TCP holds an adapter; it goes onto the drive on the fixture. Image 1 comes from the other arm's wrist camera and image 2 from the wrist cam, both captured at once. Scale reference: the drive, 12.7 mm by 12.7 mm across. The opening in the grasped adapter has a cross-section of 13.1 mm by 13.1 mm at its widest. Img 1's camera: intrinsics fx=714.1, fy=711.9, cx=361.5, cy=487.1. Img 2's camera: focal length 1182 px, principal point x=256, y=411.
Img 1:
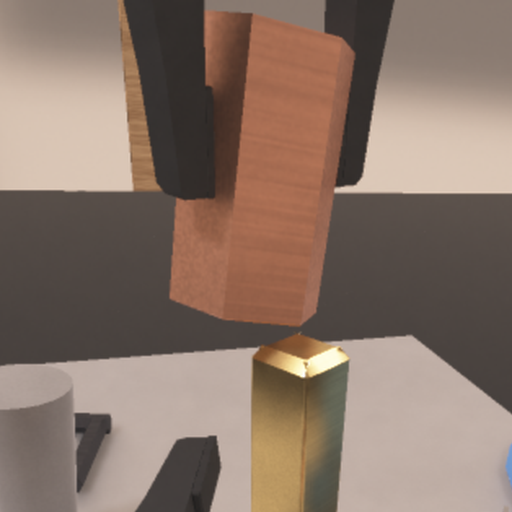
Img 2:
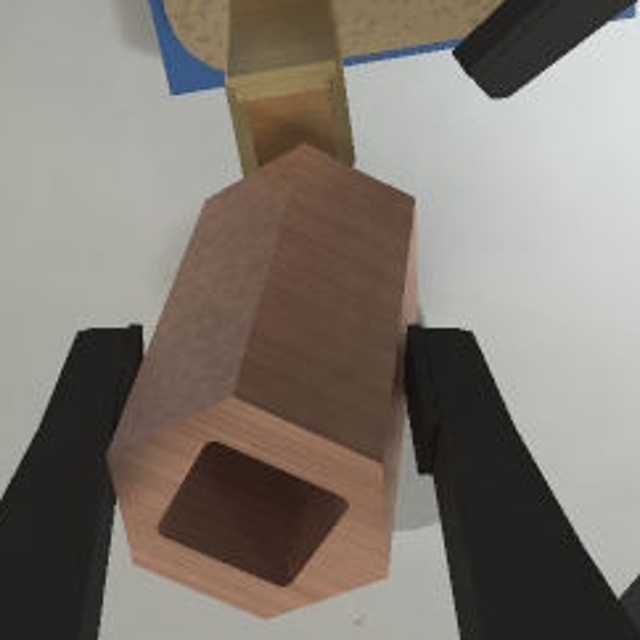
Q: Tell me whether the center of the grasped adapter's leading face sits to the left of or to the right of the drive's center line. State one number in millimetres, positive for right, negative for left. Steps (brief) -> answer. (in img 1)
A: Leading end at x=245, y=307, drive at x=301, y=346
Gap along the axis ≈ 3.8 mm
Pushed straight on, it lands at x=245, y=327
Its miss has a component of 56.3 px left
Scale that way ≈ 5.71 px/mm
Offset = 56.3 / 5.71 = 9.9 mm
Final answer: -9.9
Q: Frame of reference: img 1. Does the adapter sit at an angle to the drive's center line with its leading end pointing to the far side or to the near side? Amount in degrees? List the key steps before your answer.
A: If it were straight, the adapter would be seen about 71° from end-on
It's seen about 79° from end-on
Its tail end leans 79 - 71 = 8° to the far side, so its leading end points to the near side
Final answer: 8° to the near side
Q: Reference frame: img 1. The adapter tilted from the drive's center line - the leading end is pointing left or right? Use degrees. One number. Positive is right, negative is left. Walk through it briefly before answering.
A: Leading end at x=245, y=307
30 mm back along its center line: x=266, y=120
If it were straight, that would be at x=245, y=118
The difference has a component of 20.3 px right
At about 6.43 px/mm, that's 20.3 / 6.43 = 3.2 mm
Its tail end leans asin(3.2 / 30) = 6° that way, so its leading end points left
Final answer: -6
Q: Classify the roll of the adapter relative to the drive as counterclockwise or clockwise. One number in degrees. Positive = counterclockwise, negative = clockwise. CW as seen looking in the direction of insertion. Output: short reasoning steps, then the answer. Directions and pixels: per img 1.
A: Across its leading end, its midline runs from x=174, y=300 to x=311, y=313
Matched to the drive, that would run from x=194, y=311 to x=289, y=303
So it's rolled about 34° clockwise
Final answer: -34
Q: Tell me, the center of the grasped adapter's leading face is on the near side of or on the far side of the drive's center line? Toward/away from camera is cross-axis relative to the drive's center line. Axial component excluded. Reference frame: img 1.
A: Far side
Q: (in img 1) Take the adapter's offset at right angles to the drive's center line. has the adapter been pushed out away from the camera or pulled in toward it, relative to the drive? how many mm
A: pushed out away from the camera, 7.9 mm
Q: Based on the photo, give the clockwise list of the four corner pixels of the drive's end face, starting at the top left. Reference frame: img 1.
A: x=258, y=345, x=297, y=331, x=343, y=347, x=306, y=363
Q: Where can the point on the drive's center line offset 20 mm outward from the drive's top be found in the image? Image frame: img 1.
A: x=306, y=226
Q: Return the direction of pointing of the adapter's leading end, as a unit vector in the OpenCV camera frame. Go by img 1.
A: [-0.18, 0.90, 0.41]
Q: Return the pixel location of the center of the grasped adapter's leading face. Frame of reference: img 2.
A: x=313, y=249
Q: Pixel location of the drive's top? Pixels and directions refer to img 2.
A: x=292, y=131
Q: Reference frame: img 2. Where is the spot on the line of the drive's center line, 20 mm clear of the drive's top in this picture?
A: x=297, y=224
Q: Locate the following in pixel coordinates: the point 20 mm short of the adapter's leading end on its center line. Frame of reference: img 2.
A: x=287, y=358
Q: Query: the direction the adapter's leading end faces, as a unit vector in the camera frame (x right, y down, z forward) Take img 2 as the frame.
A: [0.16, -0.64, 0.75]
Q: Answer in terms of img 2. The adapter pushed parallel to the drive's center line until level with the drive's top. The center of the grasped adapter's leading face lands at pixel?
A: x=312, y=232
